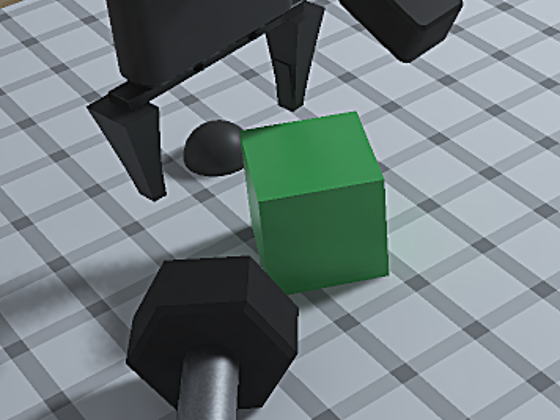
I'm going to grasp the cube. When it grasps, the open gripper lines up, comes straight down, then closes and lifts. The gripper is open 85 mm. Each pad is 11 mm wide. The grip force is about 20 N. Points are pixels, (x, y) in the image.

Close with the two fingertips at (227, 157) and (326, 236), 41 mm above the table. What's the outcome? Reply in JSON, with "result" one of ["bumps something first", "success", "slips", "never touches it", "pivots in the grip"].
{"result": "success"}
